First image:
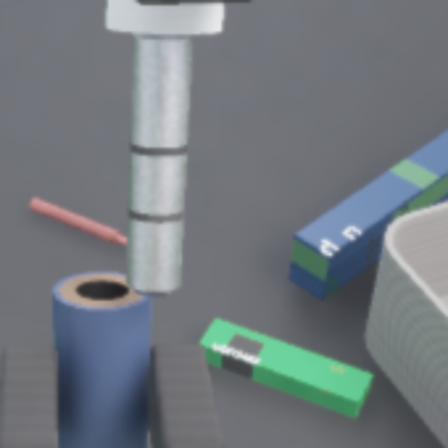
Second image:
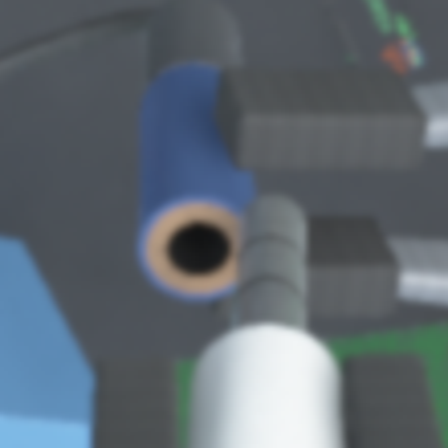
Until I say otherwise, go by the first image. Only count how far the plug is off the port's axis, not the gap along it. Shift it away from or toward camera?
Away
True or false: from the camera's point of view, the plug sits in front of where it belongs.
True
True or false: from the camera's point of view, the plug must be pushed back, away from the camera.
True
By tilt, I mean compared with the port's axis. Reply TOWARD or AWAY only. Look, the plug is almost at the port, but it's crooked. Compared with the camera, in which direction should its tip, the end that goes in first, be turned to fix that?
AWAY
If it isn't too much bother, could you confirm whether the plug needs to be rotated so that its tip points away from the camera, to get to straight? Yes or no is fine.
Yes
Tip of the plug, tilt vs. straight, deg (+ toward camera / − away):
4°
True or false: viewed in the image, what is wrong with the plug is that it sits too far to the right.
True
